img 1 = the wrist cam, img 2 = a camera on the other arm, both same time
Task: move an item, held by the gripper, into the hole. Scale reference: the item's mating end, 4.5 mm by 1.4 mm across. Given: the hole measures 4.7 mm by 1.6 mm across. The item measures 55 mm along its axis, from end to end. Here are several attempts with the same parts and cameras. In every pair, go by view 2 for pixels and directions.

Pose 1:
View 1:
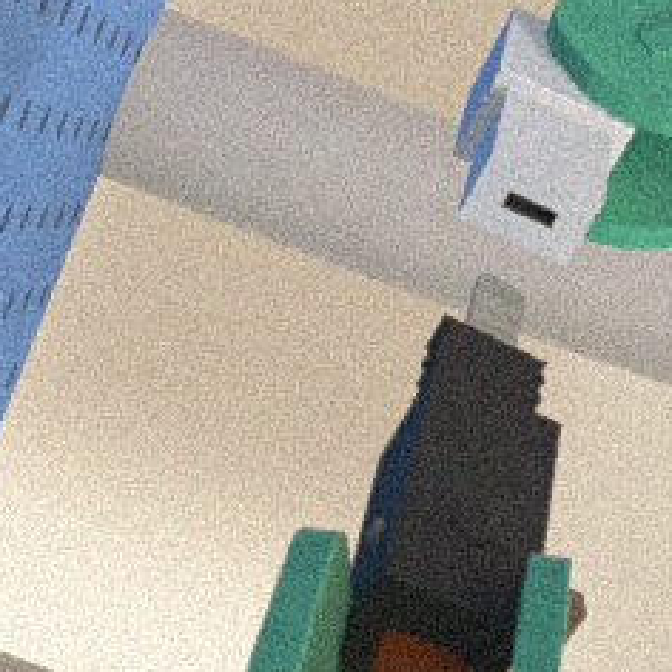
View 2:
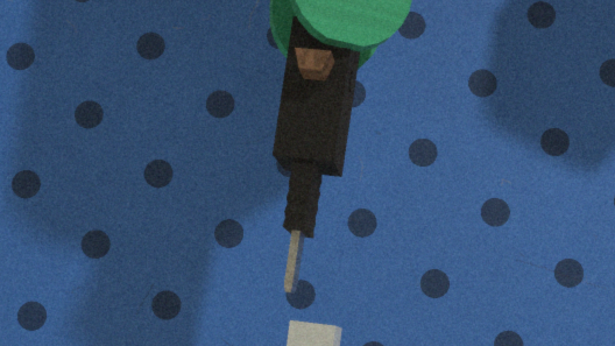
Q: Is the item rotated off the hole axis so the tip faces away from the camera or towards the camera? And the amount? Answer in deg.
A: 0 degrees
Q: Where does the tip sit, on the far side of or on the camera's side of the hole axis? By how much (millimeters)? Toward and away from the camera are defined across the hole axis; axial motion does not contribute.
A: 0.6 mm to the far side
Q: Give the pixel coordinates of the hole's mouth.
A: (316, 324)
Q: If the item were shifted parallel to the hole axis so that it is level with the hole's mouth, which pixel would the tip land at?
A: (286, 320)

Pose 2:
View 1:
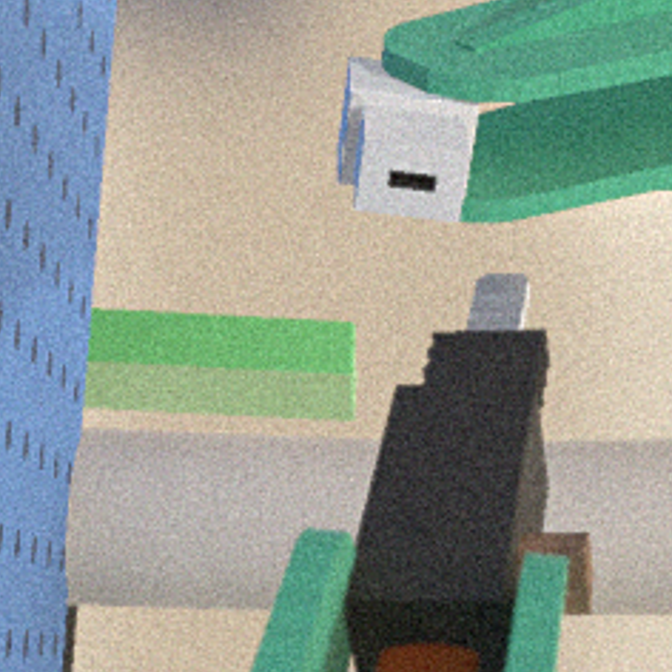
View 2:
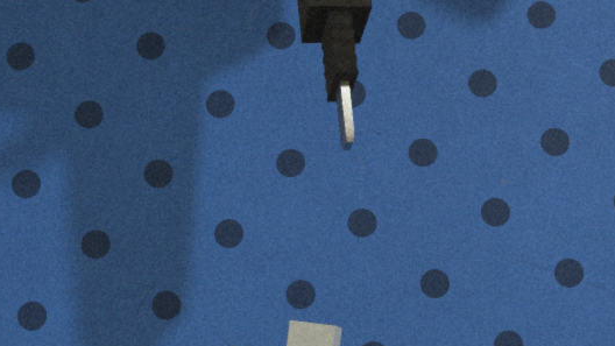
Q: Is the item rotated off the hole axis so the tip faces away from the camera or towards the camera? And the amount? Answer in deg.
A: 11 degrees towards
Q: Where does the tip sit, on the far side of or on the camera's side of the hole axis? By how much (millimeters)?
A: 6.9 mm to the camera's side
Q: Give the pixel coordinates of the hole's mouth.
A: (316, 324)
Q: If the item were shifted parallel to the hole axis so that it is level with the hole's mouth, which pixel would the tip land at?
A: (325, 324)

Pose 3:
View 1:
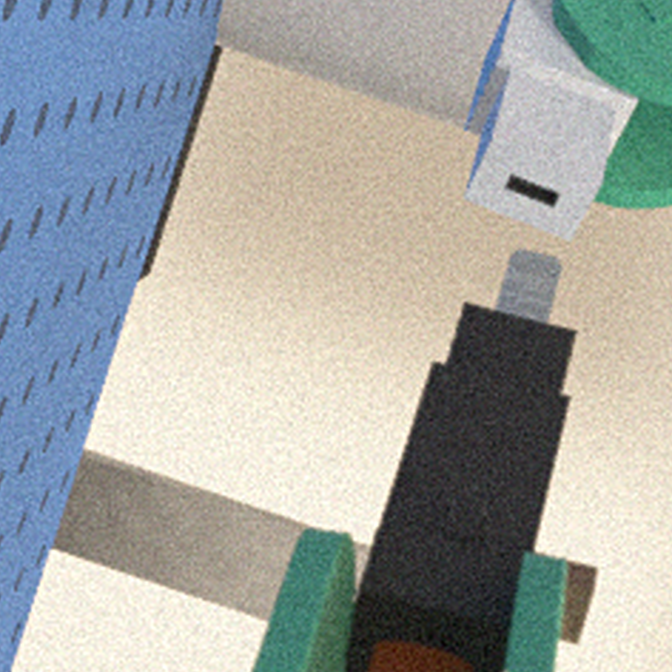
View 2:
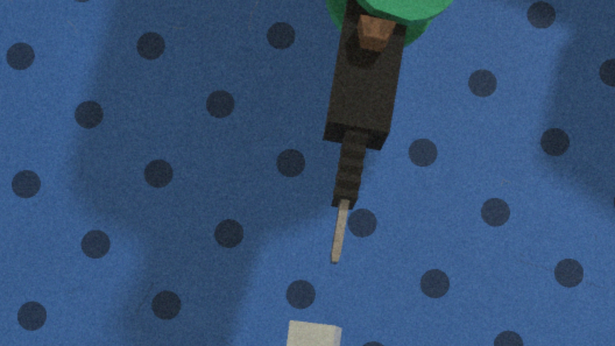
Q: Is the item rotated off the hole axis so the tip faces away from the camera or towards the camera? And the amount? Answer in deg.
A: 2 degrees towards
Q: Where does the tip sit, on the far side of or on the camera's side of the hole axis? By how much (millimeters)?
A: 1.7 mm to the camera's side
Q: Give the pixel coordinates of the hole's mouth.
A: (316, 324)
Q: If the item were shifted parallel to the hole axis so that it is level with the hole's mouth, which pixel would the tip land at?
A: (326, 325)

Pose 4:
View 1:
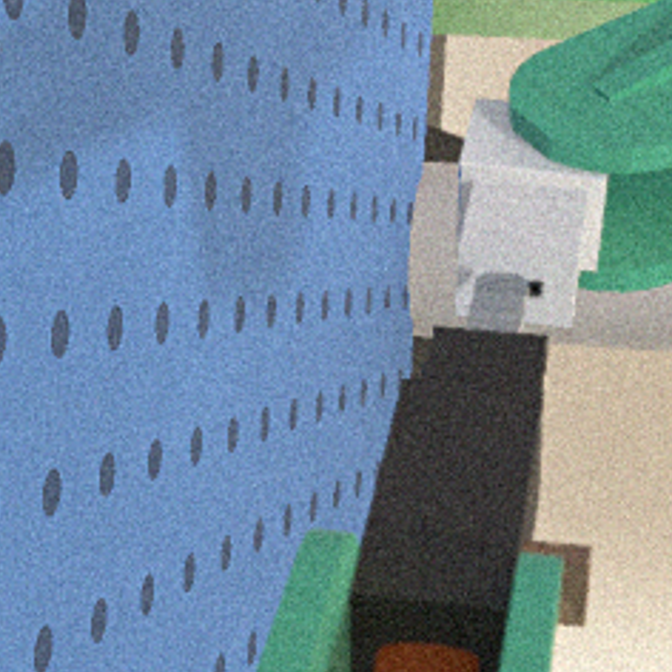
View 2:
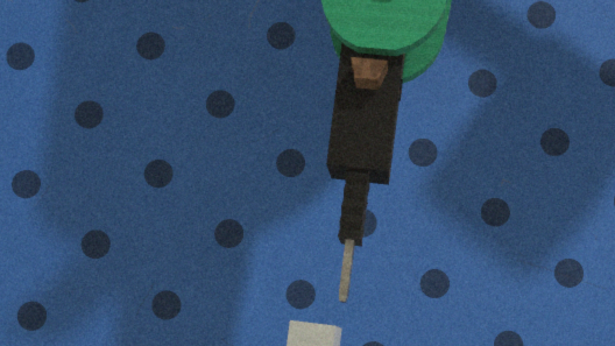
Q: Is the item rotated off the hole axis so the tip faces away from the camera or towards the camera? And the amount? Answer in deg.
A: 0 degrees
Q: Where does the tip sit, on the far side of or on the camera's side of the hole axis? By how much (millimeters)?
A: 0.3 mm to the far side
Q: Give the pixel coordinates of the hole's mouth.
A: (316, 324)
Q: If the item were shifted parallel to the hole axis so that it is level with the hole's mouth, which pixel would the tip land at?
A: (339, 327)

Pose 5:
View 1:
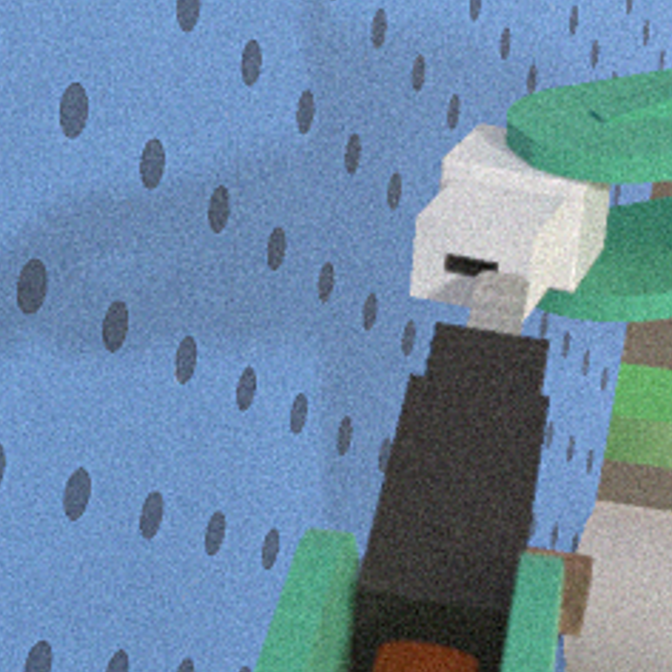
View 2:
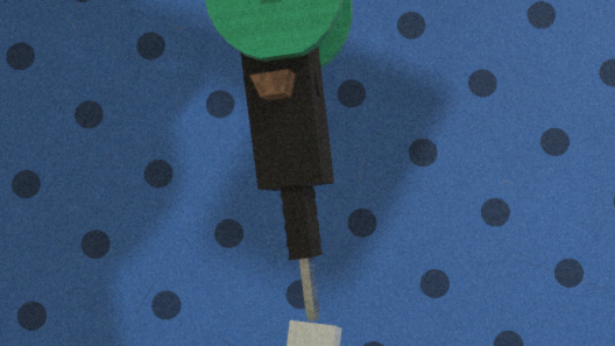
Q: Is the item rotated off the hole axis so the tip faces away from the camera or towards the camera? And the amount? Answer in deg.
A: 9 degrees away
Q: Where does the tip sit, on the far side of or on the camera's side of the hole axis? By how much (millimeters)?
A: 3.1 mm to the camera's side
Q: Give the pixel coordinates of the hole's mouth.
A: (316, 324)
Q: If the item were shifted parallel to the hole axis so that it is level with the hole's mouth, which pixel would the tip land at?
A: (313, 323)

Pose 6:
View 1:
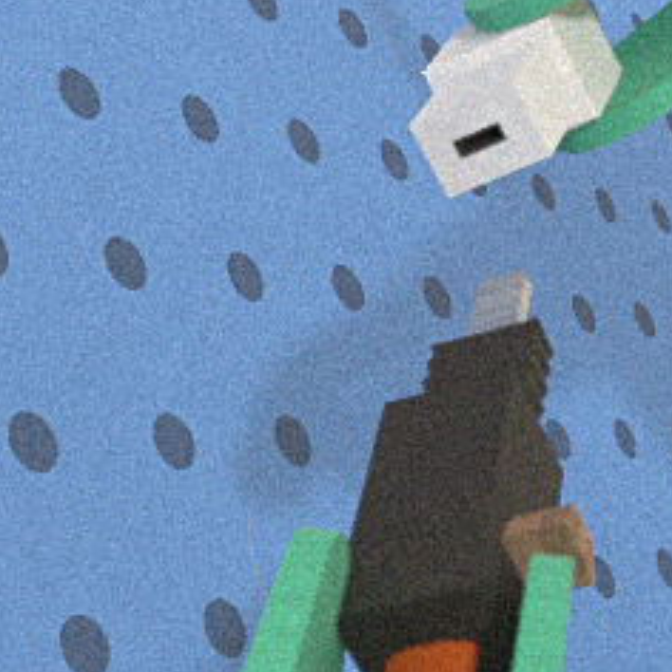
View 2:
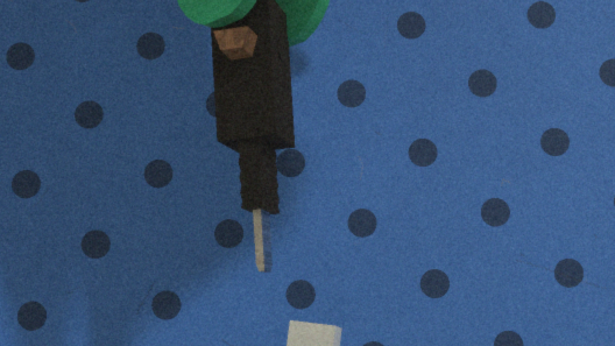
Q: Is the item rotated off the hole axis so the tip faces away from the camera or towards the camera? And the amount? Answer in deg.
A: 1 degree away
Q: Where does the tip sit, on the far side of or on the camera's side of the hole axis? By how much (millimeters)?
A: 2.3 mm to the far side
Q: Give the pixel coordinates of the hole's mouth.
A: (316, 324)
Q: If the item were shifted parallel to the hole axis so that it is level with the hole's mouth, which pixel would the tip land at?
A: (258, 317)
